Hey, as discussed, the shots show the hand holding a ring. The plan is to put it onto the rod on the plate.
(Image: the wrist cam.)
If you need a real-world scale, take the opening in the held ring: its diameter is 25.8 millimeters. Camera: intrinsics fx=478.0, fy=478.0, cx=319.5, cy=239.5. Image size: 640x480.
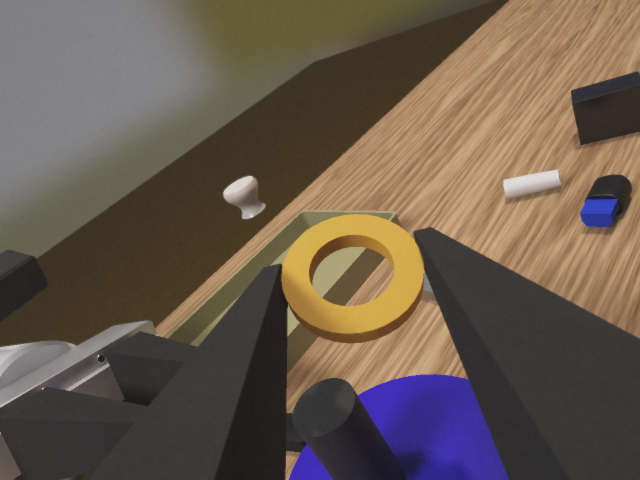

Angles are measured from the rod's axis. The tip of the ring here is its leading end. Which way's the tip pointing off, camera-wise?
Away from the camera.
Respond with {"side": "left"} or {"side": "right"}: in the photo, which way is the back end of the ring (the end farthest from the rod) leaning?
{"side": "right"}
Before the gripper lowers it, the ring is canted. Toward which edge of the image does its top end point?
Right
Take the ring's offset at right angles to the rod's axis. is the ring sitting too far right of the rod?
yes
